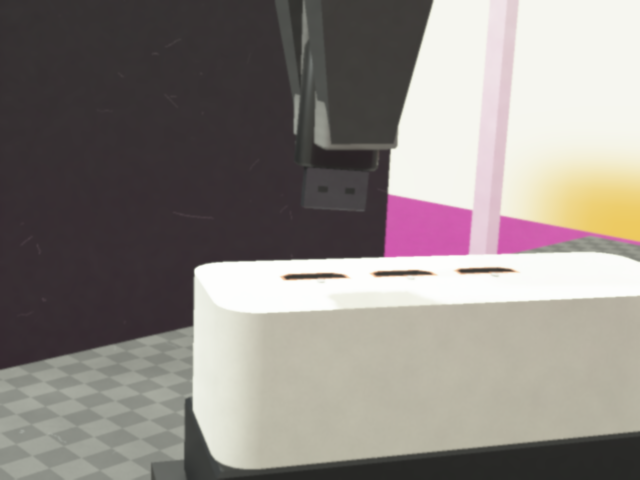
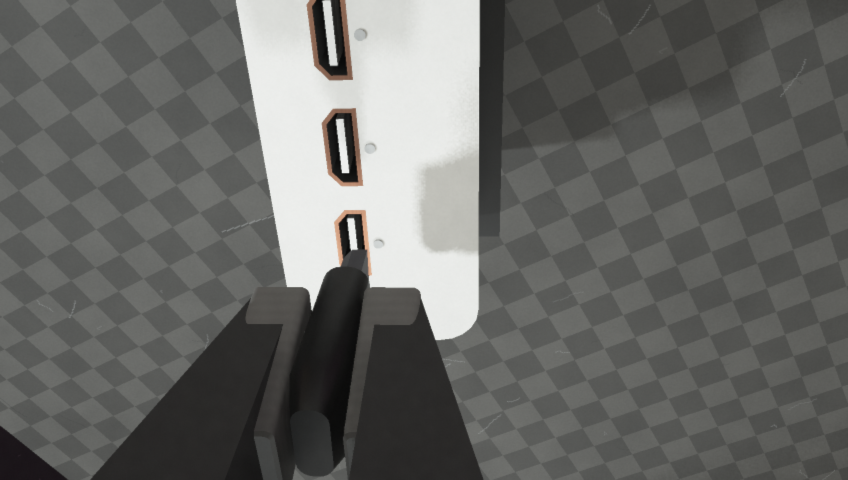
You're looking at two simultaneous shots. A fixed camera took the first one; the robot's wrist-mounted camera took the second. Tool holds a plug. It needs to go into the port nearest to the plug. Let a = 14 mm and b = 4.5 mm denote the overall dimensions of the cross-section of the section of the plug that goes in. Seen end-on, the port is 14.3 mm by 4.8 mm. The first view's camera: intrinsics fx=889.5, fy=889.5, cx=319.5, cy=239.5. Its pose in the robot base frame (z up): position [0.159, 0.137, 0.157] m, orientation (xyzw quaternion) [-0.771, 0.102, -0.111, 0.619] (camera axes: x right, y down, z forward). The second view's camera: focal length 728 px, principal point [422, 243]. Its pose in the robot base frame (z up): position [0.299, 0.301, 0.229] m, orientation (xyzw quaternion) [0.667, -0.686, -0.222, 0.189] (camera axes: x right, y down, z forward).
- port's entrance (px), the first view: [313, 276]
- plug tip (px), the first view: [331, 208]
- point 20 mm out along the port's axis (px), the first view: [317, 188]
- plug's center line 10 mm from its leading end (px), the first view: [336, 162]
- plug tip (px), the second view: [357, 281]
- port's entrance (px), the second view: [352, 243]
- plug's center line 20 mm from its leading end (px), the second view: [338, 350]
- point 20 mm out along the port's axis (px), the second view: [339, 305]
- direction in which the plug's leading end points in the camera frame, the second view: [0.07, -0.50, 0.86]
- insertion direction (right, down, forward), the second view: [0.04, -0.56, 0.83]
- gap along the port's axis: 16.1 mm
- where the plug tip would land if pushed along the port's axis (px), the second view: [366, 233]
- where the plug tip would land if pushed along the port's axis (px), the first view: [328, 279]
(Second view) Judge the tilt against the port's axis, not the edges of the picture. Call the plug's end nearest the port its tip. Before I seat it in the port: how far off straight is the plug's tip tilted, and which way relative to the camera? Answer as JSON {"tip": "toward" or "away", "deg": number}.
{"tip": "away", "deg": 3}
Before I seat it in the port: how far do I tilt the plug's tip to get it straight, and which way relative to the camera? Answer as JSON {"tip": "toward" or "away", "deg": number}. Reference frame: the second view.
{"tip": "toward", "deg": 3}
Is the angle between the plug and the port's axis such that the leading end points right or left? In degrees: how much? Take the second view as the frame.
3° right
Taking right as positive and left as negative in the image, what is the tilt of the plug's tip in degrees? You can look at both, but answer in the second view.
3°
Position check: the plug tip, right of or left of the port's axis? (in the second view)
right
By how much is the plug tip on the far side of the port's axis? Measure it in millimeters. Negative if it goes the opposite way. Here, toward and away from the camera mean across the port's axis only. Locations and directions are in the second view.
-3.1
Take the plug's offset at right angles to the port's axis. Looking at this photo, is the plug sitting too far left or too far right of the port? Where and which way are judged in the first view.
It's sitting too far right.
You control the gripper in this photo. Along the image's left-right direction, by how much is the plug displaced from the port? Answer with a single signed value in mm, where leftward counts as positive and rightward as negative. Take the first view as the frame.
-3.3 mm
